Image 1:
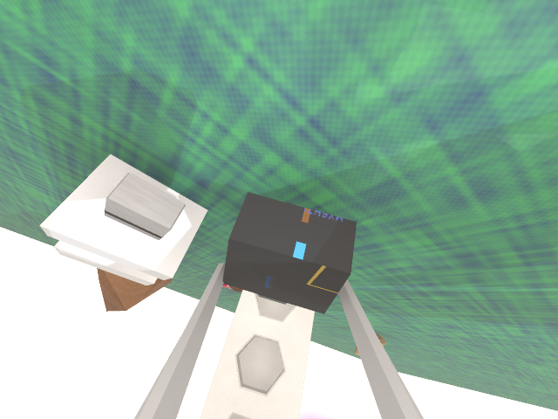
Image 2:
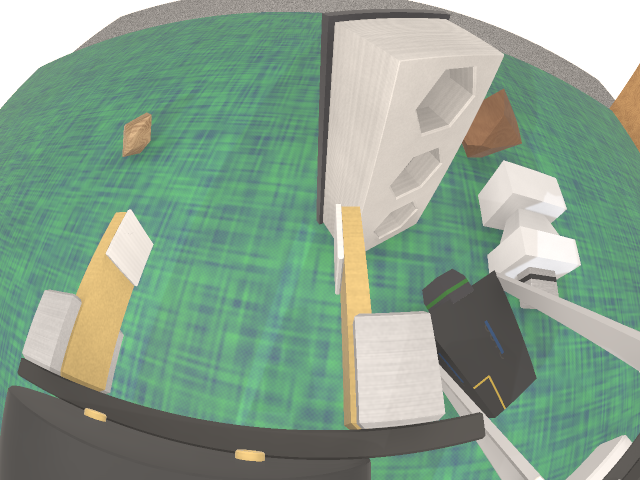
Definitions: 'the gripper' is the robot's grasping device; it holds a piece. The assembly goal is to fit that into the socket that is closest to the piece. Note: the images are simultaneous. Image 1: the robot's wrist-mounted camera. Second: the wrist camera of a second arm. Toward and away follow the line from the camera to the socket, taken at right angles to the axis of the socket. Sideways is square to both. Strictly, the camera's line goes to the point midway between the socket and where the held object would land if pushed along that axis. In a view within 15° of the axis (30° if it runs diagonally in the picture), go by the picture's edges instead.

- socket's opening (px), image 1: x=276, y=297
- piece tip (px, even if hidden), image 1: x=277, y=278
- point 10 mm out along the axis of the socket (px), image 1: x=276, y=294
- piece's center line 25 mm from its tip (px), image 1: x=280, y=270
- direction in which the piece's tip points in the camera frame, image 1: [-0.07, 0.46, 0.89]
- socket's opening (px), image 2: x=396, y=220
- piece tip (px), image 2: x=438, y=280
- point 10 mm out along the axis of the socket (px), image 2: x=405, y=233
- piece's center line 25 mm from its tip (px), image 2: x=461, y=316
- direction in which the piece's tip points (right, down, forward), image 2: [-0.43, -0.77, 0.48]
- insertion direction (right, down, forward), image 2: [-0.49, -0.78, 0.39]
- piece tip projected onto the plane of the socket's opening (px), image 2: x=395, y=222
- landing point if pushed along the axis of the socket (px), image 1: x=276, y=294
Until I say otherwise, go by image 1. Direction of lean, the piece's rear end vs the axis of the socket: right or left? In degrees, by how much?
3 degrees right
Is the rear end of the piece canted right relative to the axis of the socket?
yes
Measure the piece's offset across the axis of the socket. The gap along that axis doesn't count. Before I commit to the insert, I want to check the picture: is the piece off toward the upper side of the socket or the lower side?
It's off toward the upper side in the picture.
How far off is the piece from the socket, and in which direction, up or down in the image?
2.1 mm up
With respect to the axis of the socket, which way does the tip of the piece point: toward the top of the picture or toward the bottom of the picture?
up
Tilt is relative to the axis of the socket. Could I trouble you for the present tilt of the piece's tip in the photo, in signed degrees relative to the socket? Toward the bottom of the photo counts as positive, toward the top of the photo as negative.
-6°
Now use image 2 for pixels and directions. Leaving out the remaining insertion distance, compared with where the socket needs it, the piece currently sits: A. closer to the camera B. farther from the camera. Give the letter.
B
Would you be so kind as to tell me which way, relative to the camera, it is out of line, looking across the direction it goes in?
Away from the camera
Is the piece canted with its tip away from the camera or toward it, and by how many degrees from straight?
Tip away from the camera, 7°
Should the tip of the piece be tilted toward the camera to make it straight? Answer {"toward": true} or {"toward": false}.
{"toward": true}
